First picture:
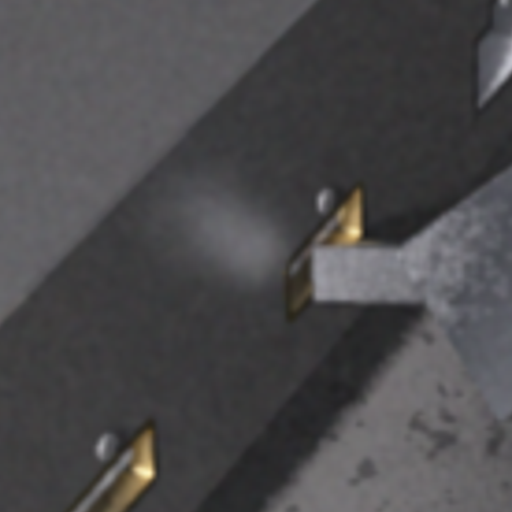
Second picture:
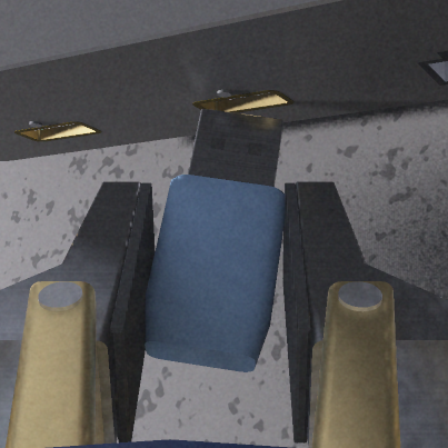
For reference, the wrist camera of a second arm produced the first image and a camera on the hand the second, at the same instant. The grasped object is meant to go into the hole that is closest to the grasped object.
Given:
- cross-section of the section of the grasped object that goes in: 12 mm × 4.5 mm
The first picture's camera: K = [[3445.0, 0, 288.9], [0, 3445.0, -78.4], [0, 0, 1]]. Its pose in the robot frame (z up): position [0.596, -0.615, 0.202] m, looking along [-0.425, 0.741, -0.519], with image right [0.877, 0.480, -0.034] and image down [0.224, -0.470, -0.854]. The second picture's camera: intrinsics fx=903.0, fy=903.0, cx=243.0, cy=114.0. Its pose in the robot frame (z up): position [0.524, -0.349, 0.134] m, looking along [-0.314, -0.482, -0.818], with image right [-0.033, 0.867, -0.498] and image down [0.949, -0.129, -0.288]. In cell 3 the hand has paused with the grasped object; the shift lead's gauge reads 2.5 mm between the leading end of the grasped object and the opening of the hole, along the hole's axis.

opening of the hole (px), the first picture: (325, 251)
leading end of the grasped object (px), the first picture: (349, 269)
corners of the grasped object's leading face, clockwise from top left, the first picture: (311, 246), (385, 239), (386, 292), (312, 301)
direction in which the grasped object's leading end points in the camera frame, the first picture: [-0.84, 0.04, 0.53]
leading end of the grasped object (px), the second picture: (242, 121)
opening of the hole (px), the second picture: (242, 103)
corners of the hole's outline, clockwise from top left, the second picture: (197, 103), (272, 92), (288, 102), (215, 113)
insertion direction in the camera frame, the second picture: [0.03, -0.95, 0.31]
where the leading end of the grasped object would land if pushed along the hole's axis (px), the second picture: (242, 105)
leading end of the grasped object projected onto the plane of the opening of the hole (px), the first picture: (323, 261)

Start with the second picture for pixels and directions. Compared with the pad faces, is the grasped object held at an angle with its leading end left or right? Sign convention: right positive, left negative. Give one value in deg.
8

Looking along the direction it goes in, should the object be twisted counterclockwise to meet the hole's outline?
Yes.

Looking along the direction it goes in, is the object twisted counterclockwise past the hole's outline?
No.

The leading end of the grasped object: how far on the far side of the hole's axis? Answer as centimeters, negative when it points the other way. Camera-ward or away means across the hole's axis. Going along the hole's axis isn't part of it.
0.09

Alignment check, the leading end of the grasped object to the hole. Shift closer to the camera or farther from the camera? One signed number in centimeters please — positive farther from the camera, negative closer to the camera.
-0.09

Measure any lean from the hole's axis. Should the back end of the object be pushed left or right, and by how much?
Right, 7°

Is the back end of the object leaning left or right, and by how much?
Left, 7°

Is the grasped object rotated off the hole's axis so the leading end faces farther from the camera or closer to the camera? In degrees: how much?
15° farther

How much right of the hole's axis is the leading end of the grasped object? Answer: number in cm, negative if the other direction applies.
0.00
